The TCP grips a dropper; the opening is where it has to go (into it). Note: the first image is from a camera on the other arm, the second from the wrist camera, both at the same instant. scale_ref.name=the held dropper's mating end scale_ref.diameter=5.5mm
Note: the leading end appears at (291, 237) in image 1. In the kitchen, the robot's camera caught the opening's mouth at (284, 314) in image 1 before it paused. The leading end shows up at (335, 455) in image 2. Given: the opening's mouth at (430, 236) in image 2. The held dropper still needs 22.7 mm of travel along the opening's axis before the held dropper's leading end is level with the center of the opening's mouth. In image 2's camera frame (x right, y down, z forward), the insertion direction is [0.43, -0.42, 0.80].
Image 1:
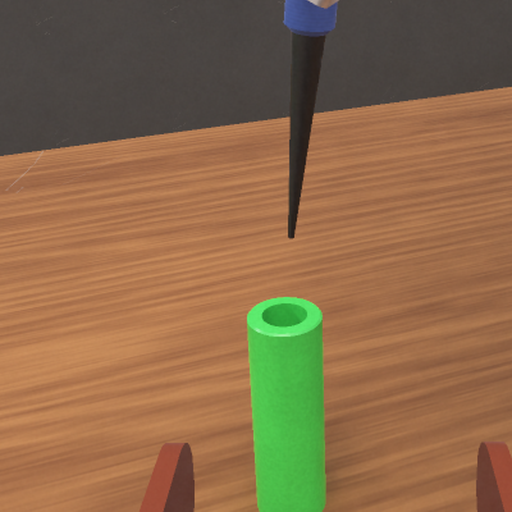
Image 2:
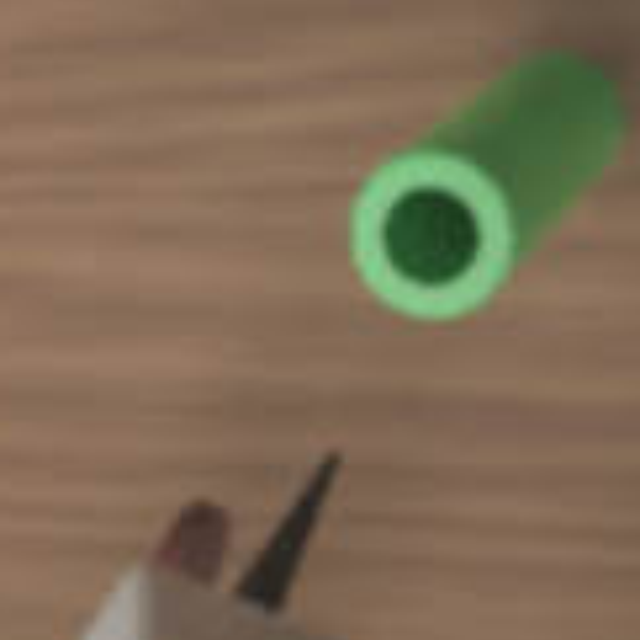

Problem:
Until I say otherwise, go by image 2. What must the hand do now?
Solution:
Tilt the dropper's rear end 5.1 deg left and 5.2 deg up in the image, pivoting on its leading end. Shift the dropper 0.012 m up in the image. Then push it straight in.
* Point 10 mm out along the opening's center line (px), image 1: (282, 269)
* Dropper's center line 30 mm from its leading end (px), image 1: (305, 74)
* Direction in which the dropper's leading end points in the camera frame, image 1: [-0.09, 0.89, 0.44]
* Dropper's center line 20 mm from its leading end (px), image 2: (272, 572)
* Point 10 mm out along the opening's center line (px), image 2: (397, 267)
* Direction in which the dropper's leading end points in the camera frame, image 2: [0.34, -0.52, 0.78]
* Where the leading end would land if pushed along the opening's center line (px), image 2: (414, 369)
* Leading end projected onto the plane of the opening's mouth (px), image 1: (294, 348)

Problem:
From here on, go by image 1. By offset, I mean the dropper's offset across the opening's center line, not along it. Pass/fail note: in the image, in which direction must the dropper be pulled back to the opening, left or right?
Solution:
Left
